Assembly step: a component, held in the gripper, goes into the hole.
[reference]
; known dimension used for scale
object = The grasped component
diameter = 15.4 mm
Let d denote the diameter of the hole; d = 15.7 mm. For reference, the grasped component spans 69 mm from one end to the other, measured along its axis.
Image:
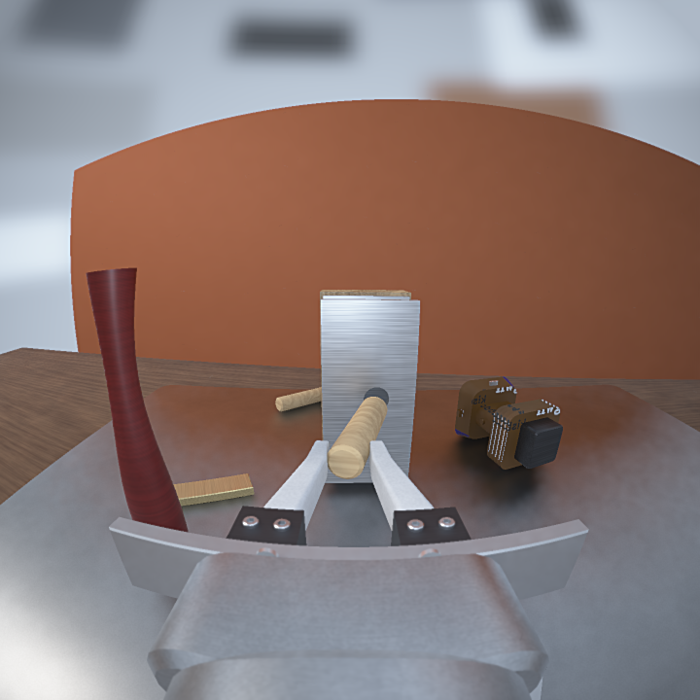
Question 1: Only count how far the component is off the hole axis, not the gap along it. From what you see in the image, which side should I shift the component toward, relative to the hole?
The right

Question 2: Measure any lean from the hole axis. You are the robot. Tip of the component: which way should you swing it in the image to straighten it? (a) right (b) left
b

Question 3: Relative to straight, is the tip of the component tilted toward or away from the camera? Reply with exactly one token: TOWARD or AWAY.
AWAY
